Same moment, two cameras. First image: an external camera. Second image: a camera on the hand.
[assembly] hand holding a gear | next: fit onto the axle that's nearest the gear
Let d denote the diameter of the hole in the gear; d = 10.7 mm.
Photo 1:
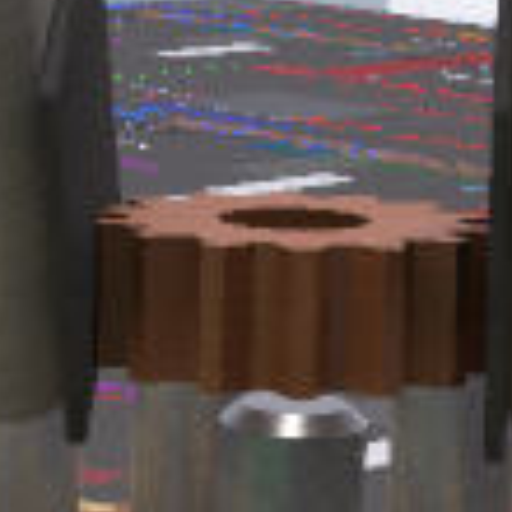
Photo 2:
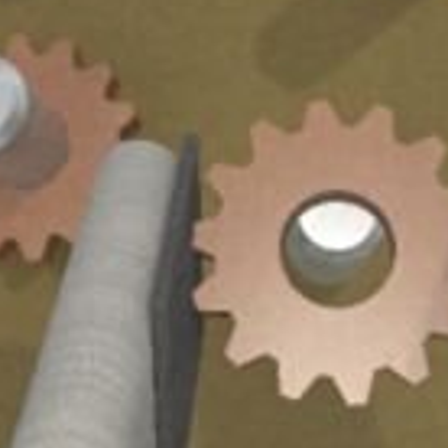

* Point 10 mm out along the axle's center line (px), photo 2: (339, 198)
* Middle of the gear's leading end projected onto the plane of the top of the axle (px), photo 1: (287, 418)
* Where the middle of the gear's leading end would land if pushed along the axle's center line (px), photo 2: (336, 261)
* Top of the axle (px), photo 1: (294, 402)
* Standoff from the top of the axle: 4.1 mm
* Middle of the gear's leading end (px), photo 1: (289, 360)
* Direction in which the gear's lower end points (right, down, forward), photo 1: [-0.02, 0.99, 0.14]
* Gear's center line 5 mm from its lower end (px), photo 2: (337, 253)
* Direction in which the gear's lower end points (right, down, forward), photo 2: [0.02, 0.24, 0.97]
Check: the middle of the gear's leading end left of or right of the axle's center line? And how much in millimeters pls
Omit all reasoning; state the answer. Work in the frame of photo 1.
Left, 0.5 mm
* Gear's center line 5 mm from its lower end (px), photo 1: (291, 289)
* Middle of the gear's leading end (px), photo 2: (337, 258)
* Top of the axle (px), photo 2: (337, 208)
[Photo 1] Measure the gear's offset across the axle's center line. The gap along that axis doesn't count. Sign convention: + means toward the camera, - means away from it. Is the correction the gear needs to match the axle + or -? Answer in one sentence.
The correction is -.
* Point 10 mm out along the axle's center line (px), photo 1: (301, 263)
